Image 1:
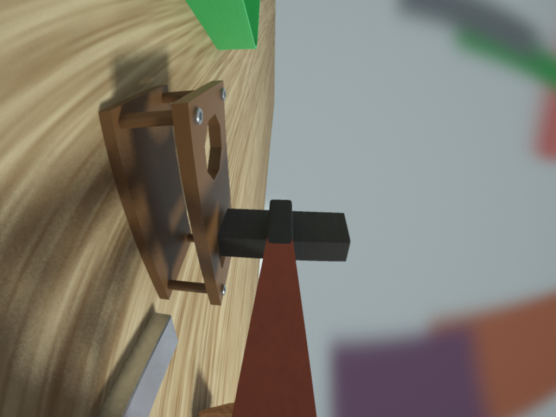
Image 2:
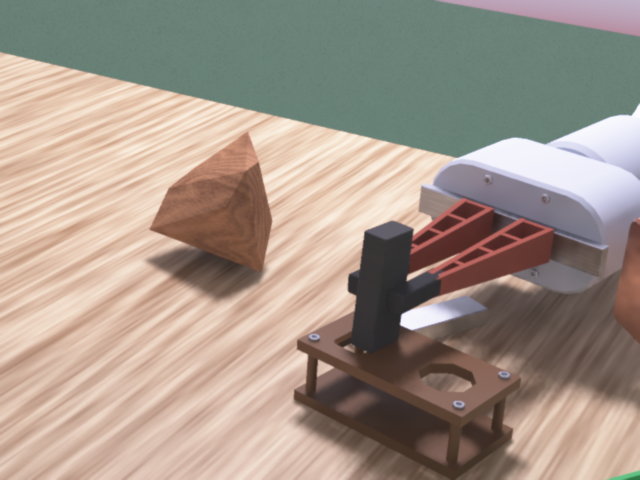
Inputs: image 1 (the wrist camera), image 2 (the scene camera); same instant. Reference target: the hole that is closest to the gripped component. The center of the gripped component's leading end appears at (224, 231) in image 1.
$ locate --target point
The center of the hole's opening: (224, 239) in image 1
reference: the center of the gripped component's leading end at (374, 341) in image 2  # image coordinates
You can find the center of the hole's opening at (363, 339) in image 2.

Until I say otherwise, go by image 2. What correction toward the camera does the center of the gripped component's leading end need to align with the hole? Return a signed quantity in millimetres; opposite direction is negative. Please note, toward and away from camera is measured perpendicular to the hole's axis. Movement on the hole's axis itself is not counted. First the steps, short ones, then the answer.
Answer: Image 2: leading end at (374, 341), hole at (363, 339)
Image 1: leading end at (224, 231), hole at (224, 239)
Let g be the gap along the axis, d the offset away from image 2's camera, and s the offset to the right in image 2
s ≈ 5.3 mm
In image 2 it looks -0.8 mm out along the axis: 0.88 g + 0.48 d = -0.8
In image 1 it looks -3.8 mm across the axis (down is positive): 0.98 d - 0.22 s = -3.8
Solving: g = 0.6 mm, d = -2.7 mm
=> -2.7
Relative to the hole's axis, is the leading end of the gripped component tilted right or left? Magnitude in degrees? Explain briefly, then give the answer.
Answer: Leading end at (374, 341)
50 mm back along its center line: (387, 242)
If it were straight, that would be at (383, 242)
The difference has a component of 3.9 px right
At about 2.26 px/mm, that's 3.9 / 2.26 = 1.7 mm
Its rear end leans asin(1.7 / 50) = 2° that way, so its leading end points left
=> 2° left
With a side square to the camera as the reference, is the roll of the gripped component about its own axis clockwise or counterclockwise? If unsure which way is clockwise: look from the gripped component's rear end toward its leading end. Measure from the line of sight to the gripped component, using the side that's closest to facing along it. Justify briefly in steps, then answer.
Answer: Across its leading end, its midline runs from (363, 336) to (385, 347)
Square to the camera, that would run from (360, 339) to (388, 343)
So it's rolled about 34° clockwise
=> clockwise
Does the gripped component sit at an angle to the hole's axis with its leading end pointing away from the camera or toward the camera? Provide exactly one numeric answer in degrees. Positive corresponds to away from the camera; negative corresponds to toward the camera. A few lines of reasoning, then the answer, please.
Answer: If it were straight, the gripped component would be seen about 62° from end-on
It's seen about 63° from end-on
Its rear end leans 63 - 62 = 1° away from the camera, so its leading end points toward the camera
=> -1
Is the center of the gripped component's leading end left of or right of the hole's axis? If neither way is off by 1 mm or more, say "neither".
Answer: right
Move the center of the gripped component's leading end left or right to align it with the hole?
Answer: left
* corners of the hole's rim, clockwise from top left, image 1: (227, 214), (229, 235), (222, 266), (218, 244)
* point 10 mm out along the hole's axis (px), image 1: (245, 240)
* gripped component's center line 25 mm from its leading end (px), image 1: (277, 234)
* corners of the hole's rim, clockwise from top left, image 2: (335, 341), (366, 326), (389, 336), (359, 352)
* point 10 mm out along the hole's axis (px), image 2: (364, 320)
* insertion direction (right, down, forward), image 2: [-0.06, 0.91, 0.41]
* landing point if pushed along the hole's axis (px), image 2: (374, 343)
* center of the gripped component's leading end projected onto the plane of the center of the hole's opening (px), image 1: (222, 231)
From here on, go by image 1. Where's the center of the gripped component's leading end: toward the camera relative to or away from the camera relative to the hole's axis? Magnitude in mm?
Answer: 4.6 mm toward
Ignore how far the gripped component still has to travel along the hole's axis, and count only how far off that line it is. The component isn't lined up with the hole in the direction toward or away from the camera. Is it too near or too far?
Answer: Too near
